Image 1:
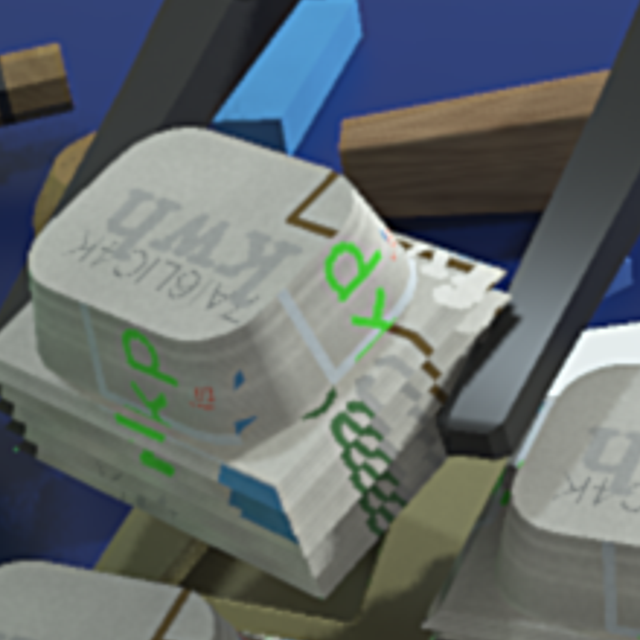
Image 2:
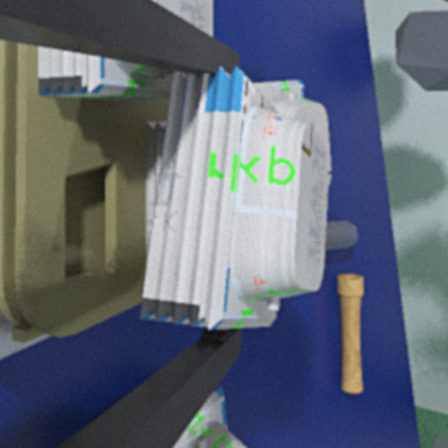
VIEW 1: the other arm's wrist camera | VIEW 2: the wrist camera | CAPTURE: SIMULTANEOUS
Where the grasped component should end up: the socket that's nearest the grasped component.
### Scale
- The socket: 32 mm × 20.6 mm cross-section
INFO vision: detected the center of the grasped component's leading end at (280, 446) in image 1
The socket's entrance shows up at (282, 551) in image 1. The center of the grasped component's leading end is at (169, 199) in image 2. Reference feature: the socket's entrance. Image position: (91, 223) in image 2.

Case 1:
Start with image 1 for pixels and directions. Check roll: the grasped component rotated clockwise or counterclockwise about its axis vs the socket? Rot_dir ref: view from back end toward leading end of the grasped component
clockwise

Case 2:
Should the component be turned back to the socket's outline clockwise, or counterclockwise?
counterclockwise

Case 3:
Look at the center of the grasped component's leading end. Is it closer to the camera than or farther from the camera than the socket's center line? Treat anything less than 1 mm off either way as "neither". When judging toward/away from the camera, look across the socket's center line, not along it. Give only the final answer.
closer

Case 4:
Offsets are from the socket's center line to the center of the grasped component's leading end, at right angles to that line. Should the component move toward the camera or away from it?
away

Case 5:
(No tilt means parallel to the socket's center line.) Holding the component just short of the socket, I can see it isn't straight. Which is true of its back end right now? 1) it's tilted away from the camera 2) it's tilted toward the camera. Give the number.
2

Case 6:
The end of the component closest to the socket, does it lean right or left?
It leans right.
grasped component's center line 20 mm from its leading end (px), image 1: (235, 341)
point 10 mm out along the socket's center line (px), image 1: (266, 504)
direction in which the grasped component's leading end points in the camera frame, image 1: [0.26, 0.58, 0.78]
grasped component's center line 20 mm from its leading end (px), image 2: (240, 203)
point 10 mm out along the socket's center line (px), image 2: (120, 225)
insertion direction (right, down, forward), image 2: [-0.89, 0.04, 0.46]
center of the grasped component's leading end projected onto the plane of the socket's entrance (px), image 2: (96, 195)
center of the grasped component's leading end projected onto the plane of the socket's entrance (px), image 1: (321, 568)

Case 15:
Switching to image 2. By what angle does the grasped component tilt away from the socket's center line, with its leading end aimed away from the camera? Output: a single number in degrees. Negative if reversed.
-4

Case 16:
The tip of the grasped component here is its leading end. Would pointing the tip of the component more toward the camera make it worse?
Yes
